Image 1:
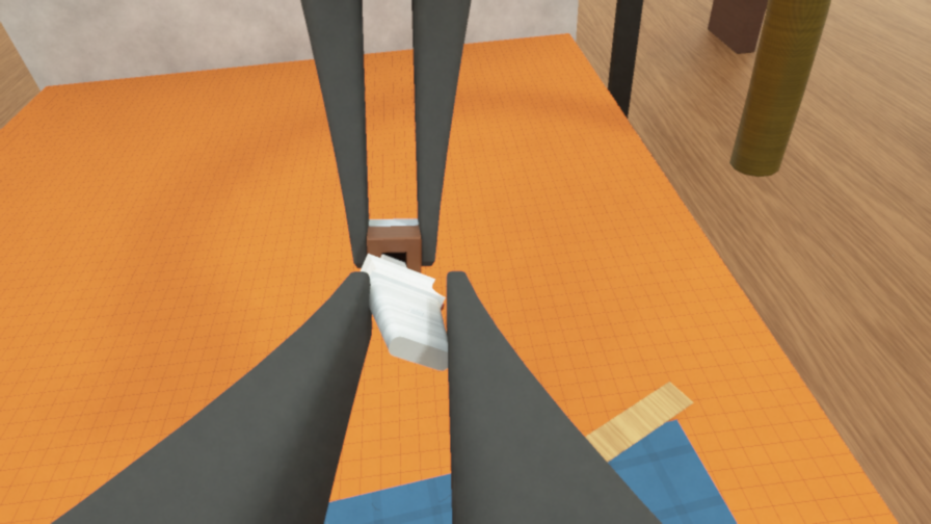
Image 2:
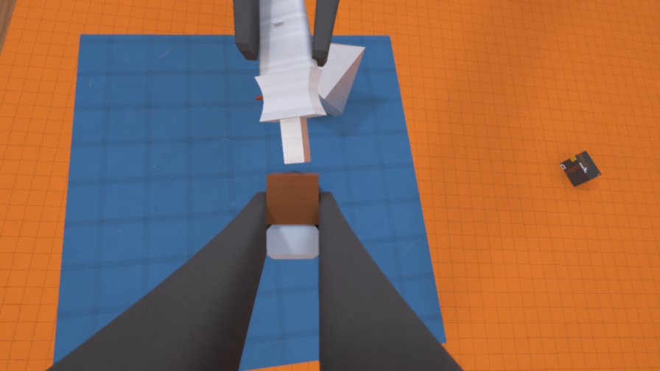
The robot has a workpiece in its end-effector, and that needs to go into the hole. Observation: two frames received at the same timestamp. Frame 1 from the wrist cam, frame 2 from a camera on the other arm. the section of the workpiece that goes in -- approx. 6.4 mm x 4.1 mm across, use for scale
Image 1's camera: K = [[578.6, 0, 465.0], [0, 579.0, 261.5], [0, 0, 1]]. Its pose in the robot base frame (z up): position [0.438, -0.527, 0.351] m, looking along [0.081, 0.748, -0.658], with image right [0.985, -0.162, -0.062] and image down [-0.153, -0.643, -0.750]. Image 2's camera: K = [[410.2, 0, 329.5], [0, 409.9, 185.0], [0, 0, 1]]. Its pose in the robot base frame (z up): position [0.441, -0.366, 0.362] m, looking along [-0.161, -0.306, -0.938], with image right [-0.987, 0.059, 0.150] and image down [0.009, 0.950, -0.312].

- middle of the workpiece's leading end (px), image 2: (297, 162)
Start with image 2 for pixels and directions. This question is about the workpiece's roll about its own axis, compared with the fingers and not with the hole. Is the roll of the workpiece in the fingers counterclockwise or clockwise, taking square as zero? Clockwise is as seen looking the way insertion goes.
clockwise
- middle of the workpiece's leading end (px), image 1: (390, 265)
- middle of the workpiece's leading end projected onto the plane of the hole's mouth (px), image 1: (390, 261)
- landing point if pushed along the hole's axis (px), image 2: (297, 173)
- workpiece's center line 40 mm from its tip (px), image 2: (283, 21)
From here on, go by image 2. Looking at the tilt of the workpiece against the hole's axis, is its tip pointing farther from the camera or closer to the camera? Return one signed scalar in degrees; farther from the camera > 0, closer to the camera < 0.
-1
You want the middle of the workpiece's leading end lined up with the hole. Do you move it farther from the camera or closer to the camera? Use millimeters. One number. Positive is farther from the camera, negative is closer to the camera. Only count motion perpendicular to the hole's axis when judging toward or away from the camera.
-0.4
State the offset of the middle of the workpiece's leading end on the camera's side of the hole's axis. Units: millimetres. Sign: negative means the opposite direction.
-0.4
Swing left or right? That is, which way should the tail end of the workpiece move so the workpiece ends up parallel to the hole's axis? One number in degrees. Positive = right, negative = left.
6
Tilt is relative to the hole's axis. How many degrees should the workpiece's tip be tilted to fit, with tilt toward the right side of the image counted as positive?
-6°
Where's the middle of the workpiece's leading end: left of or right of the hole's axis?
right
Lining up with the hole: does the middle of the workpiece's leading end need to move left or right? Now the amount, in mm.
left, 1.2 mm
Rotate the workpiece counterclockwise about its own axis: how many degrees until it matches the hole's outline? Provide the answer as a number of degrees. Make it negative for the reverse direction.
25
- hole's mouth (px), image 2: (293, 173)
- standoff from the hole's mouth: 3.2 mm
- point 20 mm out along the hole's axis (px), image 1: (395, 284)
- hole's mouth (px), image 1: (394, 259)
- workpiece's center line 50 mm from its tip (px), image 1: (418, 348)
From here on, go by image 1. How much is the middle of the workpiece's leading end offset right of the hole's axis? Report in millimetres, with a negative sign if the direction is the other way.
-1.2
